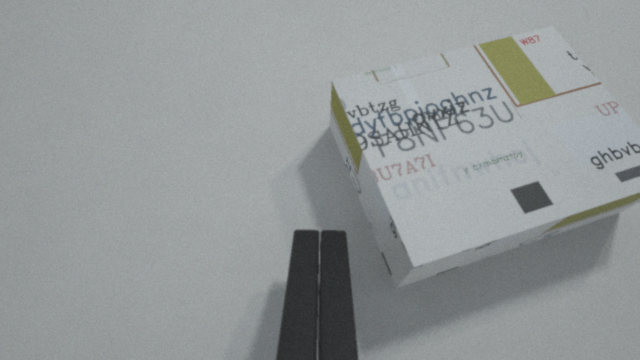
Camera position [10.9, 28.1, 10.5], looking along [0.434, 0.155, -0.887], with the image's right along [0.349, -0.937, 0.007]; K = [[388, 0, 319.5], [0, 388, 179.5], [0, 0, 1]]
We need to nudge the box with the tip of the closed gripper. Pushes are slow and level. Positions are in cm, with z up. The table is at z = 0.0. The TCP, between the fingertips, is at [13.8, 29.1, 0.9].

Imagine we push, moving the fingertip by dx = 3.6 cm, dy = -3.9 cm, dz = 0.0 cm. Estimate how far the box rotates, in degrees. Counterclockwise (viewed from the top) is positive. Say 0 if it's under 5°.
20
